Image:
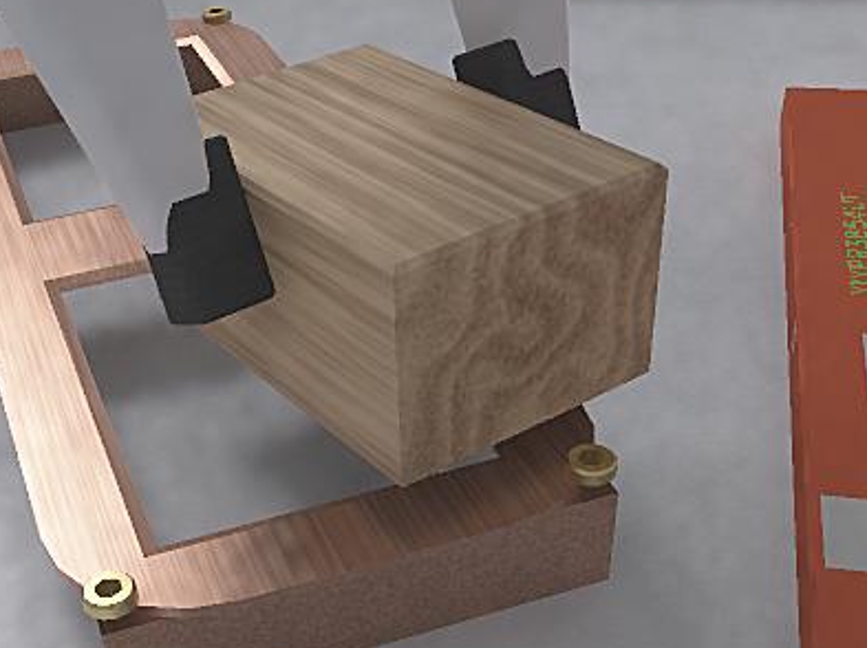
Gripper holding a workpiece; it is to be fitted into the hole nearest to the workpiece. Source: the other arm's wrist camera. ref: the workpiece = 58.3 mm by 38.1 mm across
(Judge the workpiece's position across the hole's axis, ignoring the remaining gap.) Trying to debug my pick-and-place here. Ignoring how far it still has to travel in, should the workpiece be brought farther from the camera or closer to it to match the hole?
Farther
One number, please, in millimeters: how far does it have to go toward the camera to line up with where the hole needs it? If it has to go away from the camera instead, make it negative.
-1 mm
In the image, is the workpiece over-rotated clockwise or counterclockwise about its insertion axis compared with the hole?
counterclockwise
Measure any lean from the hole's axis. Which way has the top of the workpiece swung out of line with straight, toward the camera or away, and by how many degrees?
Away from the camera, 3°
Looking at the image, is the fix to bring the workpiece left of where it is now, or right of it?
The fix is to bring it left.
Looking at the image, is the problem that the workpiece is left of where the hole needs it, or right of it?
It's right of it.
